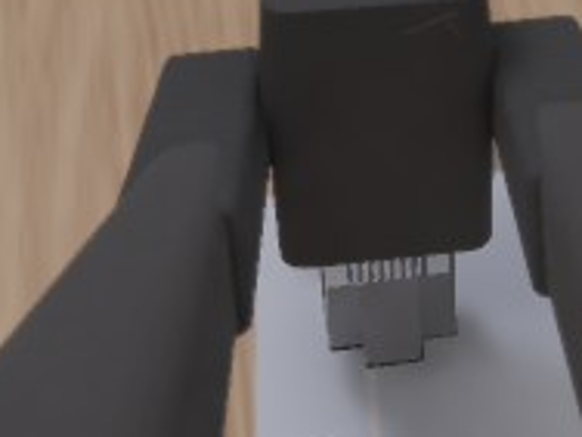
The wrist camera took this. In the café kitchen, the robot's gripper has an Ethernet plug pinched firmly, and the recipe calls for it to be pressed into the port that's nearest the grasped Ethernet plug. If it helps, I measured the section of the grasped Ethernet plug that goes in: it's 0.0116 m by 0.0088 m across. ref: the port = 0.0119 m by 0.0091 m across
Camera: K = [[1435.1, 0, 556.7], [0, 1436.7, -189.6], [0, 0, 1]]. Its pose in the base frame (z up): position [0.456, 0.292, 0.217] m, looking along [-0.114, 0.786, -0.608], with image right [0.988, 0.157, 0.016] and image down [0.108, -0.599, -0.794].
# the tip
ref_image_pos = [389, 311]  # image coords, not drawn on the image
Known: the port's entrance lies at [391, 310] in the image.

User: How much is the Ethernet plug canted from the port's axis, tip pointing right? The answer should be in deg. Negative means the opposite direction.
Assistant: -2

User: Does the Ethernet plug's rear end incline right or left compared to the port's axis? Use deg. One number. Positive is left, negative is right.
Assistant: -2

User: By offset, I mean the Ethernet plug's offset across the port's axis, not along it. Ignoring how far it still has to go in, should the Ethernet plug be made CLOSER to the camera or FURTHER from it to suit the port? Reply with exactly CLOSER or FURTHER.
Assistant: FURTHER

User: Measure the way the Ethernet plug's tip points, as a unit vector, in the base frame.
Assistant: [-0.01, -0.06, -1.00]

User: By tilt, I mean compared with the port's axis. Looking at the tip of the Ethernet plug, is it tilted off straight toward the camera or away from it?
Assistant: Toward
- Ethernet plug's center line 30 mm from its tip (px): [377, 77]
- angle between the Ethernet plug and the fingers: 67 deg
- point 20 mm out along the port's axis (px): [379, 176]
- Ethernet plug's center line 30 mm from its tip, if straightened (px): [369, 93]
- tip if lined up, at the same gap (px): [390, 293]
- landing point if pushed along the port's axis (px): [391, 329]
